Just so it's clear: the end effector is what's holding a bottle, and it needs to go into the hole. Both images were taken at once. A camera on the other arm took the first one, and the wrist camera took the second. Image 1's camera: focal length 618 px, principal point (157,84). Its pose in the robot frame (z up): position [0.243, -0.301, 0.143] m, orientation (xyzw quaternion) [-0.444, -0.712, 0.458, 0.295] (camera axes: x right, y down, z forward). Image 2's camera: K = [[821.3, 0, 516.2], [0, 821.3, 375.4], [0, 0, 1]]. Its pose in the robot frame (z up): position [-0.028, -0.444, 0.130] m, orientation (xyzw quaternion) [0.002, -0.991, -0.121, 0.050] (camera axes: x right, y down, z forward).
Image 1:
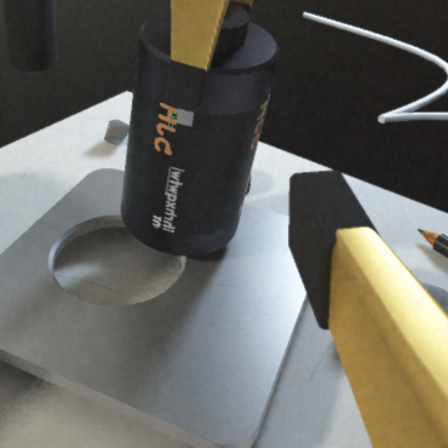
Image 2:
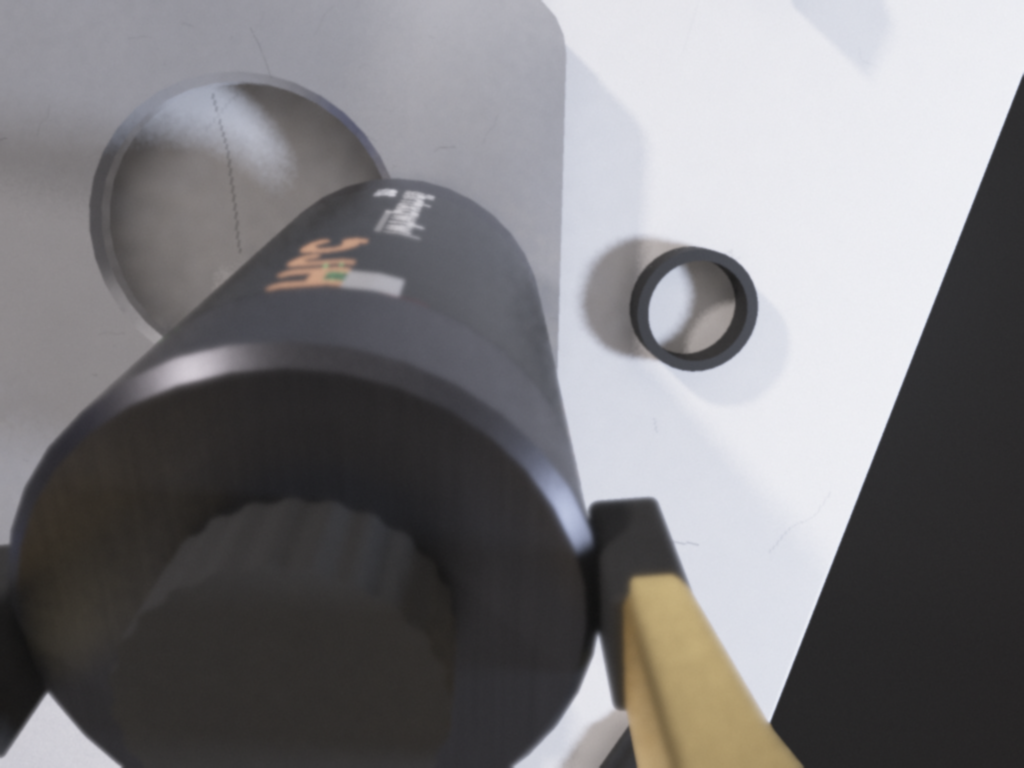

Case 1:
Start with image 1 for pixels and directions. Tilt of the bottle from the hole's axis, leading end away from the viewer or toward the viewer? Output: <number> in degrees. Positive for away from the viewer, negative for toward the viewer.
7
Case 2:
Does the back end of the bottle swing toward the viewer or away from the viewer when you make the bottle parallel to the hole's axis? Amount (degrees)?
away, 7 degrees
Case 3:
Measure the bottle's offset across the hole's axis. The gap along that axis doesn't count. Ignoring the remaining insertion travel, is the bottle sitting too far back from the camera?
Yes.
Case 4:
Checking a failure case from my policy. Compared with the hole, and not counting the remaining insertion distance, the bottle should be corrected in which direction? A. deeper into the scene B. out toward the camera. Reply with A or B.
B
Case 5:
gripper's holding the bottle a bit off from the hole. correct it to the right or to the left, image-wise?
to the left
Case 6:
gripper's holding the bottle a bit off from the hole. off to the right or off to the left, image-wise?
to the right
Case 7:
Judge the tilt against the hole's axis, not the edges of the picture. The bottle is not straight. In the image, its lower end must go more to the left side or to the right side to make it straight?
right
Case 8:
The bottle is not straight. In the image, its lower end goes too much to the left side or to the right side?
left
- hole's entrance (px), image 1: (117,255)
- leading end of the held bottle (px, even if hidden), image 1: (178,214)
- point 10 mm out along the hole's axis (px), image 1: (117,240)
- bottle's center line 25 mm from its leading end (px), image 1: (185,179)
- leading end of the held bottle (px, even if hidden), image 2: (402,318)
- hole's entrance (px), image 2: (248,232)
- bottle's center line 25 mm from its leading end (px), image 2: (390,355)
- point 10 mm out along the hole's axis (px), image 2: (239,235)
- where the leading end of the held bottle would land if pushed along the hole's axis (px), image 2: (403,312)
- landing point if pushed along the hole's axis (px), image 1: (178,228)
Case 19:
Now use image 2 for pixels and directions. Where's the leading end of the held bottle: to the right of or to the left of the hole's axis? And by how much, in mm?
right, 35.7 mm
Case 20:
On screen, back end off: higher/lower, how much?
Lower, 8°
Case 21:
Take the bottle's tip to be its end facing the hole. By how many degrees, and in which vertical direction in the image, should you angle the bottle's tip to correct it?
8° down
